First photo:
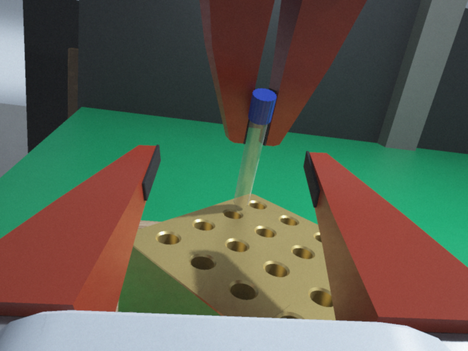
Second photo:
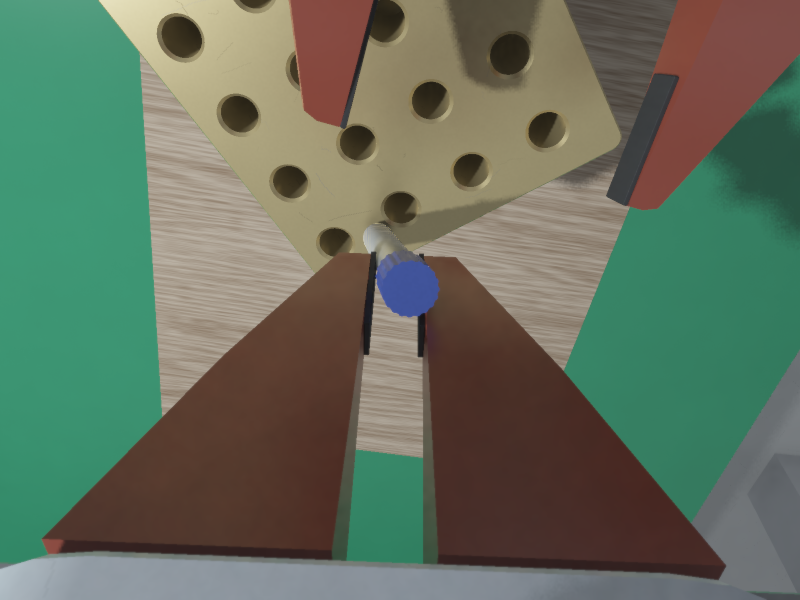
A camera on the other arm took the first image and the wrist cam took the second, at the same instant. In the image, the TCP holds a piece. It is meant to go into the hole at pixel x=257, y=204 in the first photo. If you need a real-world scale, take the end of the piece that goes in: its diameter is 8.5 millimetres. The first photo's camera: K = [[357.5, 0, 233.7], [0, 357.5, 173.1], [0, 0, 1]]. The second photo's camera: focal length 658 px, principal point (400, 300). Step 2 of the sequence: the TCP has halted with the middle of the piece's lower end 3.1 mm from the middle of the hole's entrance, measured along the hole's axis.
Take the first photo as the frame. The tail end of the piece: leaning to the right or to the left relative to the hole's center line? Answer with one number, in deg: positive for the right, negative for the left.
2
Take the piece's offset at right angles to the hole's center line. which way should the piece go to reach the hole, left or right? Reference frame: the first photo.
right
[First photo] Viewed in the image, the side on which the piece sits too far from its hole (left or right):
Left
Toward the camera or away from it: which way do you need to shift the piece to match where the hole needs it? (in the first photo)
Away
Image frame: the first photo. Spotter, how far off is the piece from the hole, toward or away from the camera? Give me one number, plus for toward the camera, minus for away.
+9 mm
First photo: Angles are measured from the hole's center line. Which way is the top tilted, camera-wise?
Toward the camera.
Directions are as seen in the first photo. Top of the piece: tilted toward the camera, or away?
Toward
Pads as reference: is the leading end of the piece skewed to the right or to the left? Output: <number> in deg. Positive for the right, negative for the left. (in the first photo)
7
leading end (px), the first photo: (240, 203)
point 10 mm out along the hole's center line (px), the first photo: (260, 189)
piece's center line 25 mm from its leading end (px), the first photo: (247, 171)
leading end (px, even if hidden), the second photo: (377, 237)
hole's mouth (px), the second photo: (335, 244)
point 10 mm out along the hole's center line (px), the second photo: (332, 262)
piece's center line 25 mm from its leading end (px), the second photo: (386, 250)
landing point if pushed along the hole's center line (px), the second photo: (378, 232)
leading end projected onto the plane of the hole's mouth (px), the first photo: (239, 207)
